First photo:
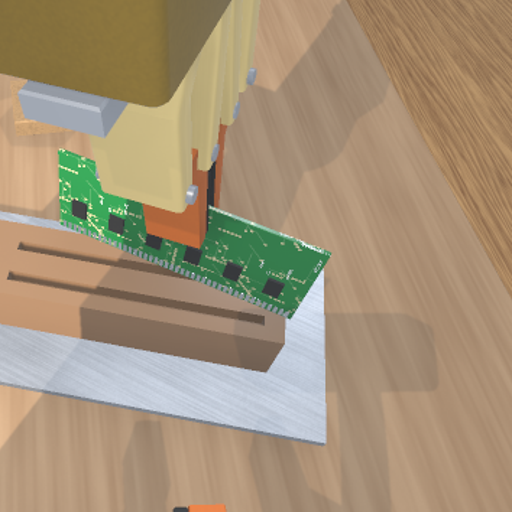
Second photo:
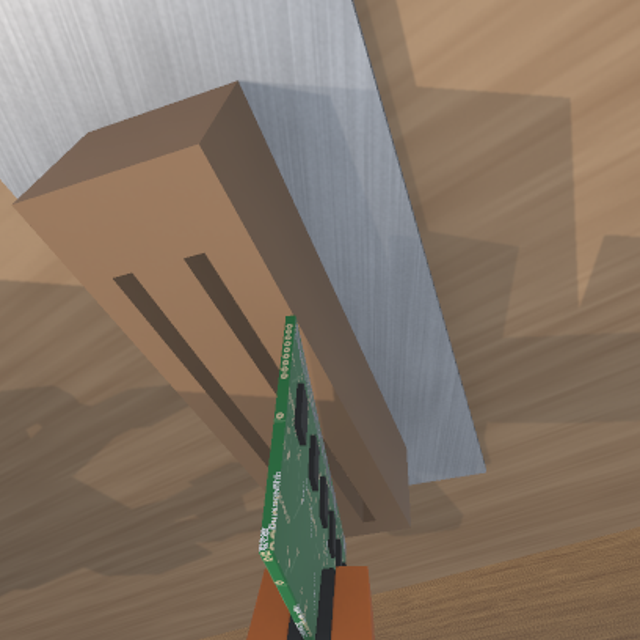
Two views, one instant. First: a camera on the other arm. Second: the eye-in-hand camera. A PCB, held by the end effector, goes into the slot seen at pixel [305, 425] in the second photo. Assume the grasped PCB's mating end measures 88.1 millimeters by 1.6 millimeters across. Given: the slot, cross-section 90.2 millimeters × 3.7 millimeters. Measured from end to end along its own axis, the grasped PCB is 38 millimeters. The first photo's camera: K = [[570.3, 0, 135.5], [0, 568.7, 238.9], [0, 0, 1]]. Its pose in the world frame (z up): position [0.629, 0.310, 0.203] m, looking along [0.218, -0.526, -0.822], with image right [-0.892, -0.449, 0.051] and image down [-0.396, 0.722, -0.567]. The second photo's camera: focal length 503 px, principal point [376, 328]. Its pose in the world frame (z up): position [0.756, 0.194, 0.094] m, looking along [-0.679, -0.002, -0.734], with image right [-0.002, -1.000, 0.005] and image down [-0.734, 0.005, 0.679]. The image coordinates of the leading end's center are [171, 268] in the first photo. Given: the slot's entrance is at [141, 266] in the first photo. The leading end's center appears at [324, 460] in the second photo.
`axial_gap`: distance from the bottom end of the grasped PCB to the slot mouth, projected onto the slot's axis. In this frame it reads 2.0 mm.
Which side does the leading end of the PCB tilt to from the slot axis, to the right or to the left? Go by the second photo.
left
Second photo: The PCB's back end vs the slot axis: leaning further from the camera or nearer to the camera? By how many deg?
further, 1°
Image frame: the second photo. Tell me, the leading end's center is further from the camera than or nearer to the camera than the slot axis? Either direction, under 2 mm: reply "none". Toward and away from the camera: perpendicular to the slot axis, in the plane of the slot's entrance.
further
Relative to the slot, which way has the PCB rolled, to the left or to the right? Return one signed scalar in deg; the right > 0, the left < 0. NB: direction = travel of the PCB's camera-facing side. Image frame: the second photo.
14
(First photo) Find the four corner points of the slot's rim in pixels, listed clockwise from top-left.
[20, 241], [266, 284], [265, 293], [17, 249]
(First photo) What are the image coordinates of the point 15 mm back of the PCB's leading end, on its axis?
[177, 244]
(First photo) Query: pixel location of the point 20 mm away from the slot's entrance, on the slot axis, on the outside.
[144, 234]
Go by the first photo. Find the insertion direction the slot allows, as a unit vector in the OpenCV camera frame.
[-0.05, 0.57, 0.82]
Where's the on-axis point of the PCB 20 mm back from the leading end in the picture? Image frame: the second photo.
[321, 551]
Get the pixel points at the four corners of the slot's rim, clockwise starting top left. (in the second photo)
[183, 259], [205, 253], [376, 520], [362, 522]
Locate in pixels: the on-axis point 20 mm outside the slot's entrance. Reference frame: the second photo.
[295, 515]
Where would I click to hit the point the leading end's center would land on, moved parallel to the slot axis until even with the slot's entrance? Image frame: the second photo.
[324, 453]
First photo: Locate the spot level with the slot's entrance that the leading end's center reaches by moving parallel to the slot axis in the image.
[171, 271]
